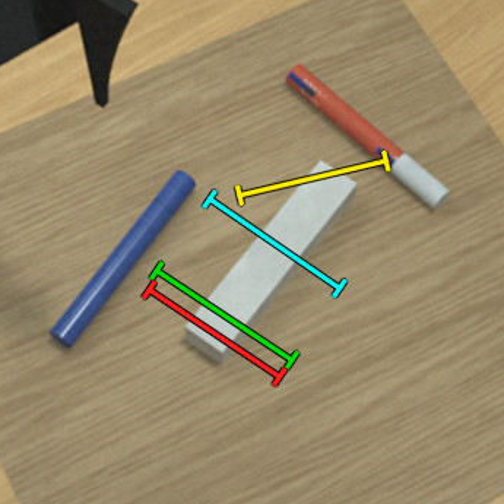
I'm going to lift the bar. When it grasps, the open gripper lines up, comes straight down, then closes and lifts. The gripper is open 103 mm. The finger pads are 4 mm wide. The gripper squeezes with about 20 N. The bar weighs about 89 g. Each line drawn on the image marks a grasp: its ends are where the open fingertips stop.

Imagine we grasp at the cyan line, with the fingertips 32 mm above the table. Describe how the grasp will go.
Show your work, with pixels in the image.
Open fingertips: (209, 199) and (339, 288)
Way in: clear.
Between the pads: nothing. They close 10 mm short of it.
Answer: The fingers miss it, and close on air.
